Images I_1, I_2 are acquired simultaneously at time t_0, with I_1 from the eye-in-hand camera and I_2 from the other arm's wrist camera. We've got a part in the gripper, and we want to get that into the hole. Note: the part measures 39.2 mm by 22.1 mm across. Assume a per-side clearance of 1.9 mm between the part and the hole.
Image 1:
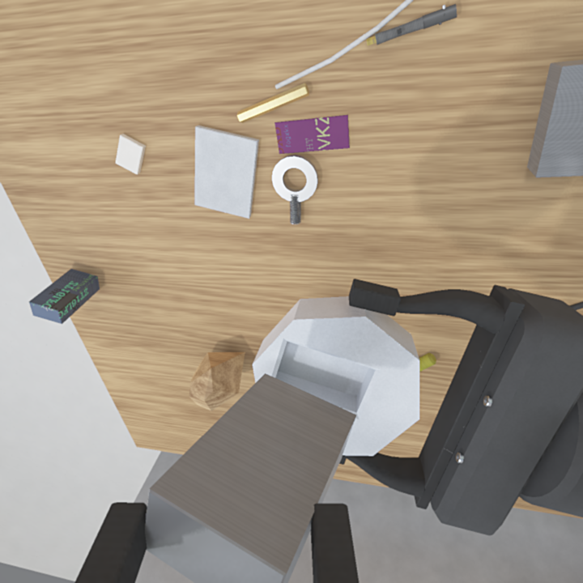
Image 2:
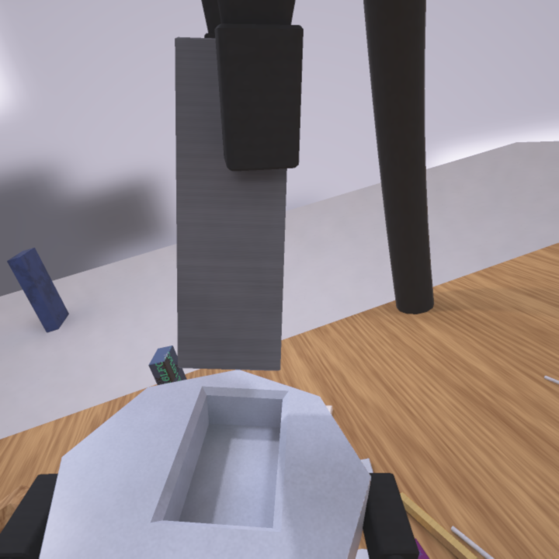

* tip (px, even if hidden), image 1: x=303, y=415
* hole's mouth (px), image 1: x=322, y=380
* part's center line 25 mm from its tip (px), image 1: x=276, y=454
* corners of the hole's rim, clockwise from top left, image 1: x=286, y=343, x=375, y=372, x=356, y=415, x=272, y=387
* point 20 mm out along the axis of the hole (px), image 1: x=319, y=406
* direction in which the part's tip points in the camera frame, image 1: [0.39, -0.26, 0.88]
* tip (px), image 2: x=238, y=342
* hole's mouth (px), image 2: x=233, y=443
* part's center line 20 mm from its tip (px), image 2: x=239, y=267
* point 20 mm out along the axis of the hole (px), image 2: x=230, y=387
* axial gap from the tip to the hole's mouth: 30.0 mm
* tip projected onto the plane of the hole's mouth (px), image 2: x=241, y=426
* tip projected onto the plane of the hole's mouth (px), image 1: x=310, y=373
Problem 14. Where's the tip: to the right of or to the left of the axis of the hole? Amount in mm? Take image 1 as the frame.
6.1 mm left
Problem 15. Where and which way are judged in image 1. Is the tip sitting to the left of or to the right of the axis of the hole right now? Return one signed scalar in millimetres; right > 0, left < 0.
-6.1
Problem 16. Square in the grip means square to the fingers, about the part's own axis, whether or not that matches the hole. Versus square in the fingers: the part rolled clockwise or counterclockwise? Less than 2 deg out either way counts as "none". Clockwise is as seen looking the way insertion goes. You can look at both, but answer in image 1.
clockwise
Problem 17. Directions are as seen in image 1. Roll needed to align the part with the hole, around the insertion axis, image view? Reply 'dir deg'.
cw 3
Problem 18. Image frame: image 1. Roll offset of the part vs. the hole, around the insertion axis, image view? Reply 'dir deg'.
ccw 3
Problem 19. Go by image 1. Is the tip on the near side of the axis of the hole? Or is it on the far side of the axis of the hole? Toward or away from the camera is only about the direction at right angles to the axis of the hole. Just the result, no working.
near side
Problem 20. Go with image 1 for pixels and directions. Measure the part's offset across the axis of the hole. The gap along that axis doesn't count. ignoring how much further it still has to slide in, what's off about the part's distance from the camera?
it's too close
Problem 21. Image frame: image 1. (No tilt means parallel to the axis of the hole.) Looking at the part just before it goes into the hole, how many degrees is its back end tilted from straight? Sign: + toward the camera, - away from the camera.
+3°
